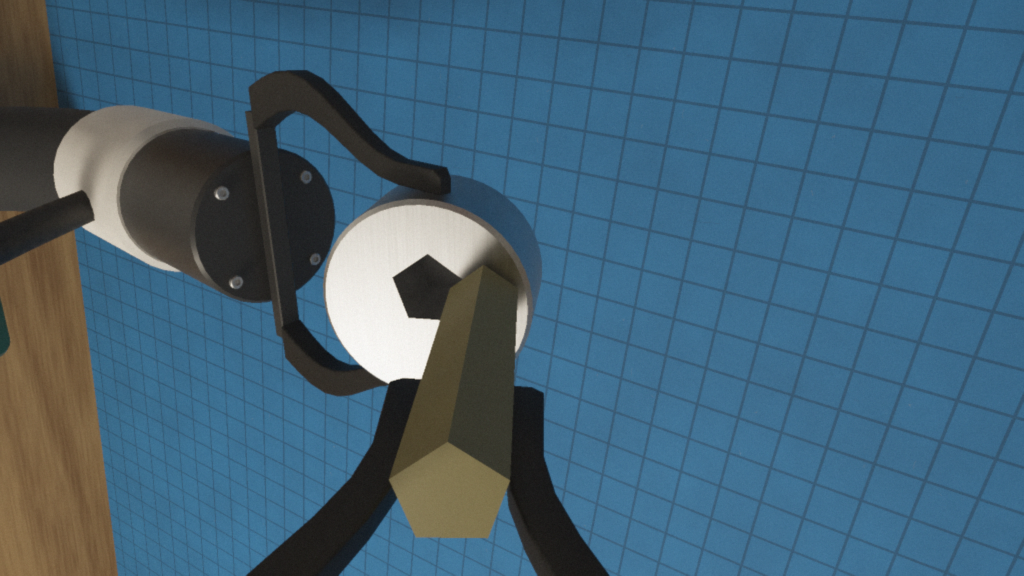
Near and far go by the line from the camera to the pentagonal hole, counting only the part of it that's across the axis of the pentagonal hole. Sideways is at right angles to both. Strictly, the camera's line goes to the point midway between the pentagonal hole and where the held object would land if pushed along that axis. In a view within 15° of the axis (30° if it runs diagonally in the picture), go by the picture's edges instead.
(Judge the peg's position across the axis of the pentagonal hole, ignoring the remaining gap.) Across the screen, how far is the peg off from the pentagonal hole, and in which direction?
14.6 mm to the right

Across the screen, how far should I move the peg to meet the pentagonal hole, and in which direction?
14.6 mm to the left

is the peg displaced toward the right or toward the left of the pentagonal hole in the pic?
toward the right

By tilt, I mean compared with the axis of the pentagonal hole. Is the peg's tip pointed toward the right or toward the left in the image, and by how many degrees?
Toward the left, 4°

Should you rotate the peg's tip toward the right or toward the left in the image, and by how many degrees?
Toward the right, 4°

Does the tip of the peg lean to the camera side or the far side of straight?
It leans to the far side, by 5°.
